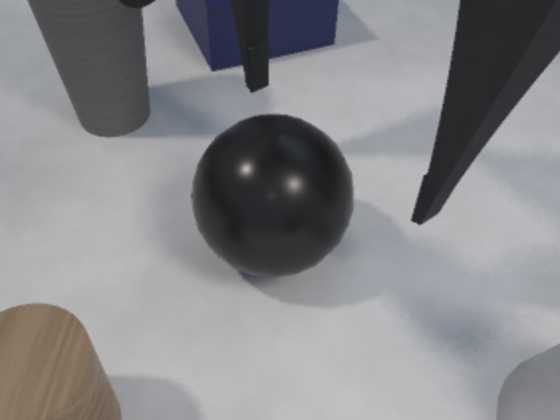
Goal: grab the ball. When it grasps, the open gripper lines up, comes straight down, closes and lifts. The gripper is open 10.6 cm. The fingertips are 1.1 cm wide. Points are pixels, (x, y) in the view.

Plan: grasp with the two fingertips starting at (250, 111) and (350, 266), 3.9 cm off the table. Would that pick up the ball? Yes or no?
Yes
